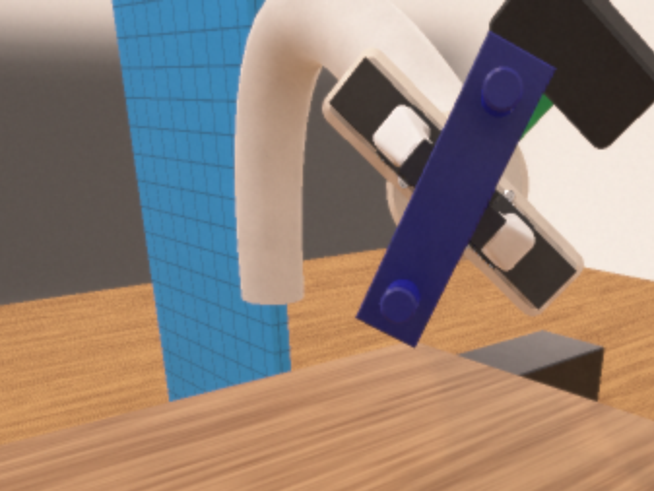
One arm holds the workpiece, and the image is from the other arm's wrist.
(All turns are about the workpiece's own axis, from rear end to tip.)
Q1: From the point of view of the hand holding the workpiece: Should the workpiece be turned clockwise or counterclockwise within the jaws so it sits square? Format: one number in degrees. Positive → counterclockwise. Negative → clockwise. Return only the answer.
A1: 16
